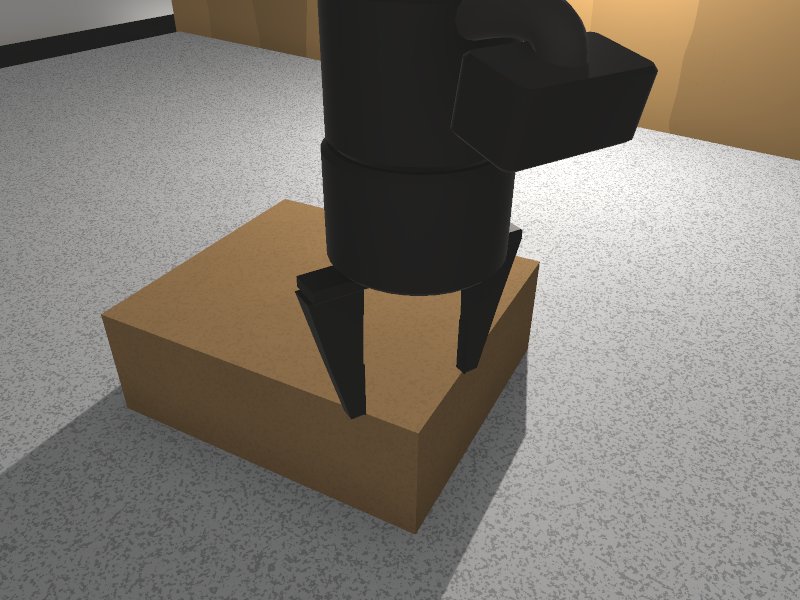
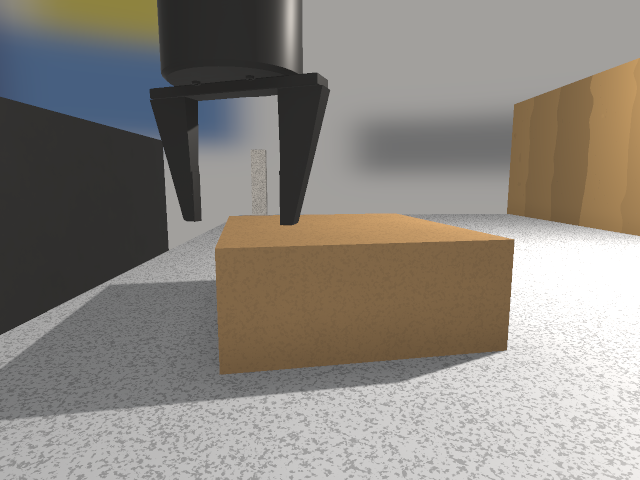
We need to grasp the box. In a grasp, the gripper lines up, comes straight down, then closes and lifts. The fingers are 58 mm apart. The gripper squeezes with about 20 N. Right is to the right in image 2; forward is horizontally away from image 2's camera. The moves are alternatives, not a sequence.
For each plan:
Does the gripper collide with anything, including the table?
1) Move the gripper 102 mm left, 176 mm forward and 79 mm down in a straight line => Yes.
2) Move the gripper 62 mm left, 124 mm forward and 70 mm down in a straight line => Yes.
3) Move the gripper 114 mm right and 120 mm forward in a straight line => No.
